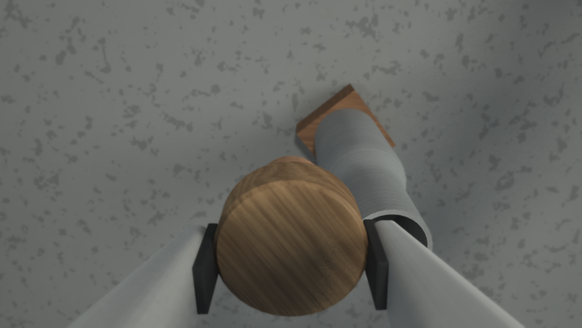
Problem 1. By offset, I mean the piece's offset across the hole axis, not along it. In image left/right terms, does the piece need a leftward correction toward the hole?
No
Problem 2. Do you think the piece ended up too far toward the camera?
Yes
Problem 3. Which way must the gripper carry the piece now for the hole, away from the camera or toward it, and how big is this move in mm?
Away from the camera, 33 mm.
